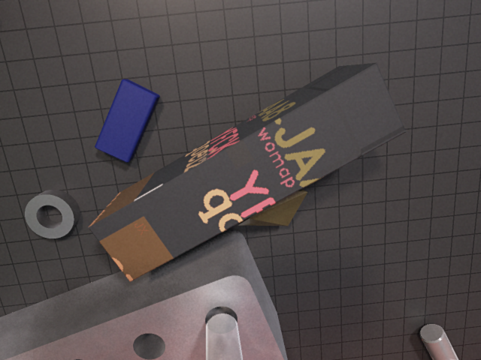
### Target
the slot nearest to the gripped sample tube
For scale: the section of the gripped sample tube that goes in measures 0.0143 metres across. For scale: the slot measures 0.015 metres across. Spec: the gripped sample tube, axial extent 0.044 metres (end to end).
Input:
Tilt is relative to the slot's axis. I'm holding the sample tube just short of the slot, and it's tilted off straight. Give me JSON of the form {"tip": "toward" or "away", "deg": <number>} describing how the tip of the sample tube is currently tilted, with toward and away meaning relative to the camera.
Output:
{"tip": "away", "deg": 4}
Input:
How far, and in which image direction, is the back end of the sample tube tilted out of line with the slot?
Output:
3° to the right
